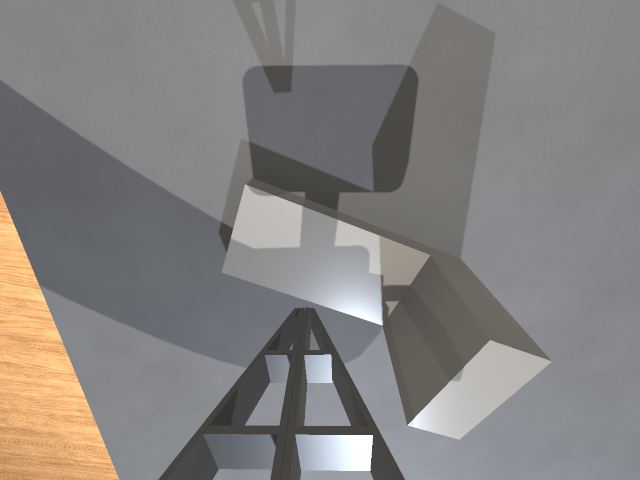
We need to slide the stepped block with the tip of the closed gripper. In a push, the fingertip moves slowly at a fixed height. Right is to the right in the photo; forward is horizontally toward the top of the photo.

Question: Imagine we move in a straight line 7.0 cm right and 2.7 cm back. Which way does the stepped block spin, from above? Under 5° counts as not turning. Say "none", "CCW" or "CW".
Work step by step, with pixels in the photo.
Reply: The push goes from (305, 318) to (491, 377).
In the photo, it goes mostly right.
The center of mass is at (385, 296). Projected to the push's height, it's at (402, 349).
The push's line passes through the center of mass.
Pushing right, through the center of mass, slides it with almost no turn.
Answer: none

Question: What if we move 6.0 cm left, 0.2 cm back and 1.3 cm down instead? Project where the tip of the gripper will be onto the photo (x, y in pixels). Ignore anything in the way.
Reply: (155, 295)

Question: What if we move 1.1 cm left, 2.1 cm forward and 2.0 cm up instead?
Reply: (247, 310)
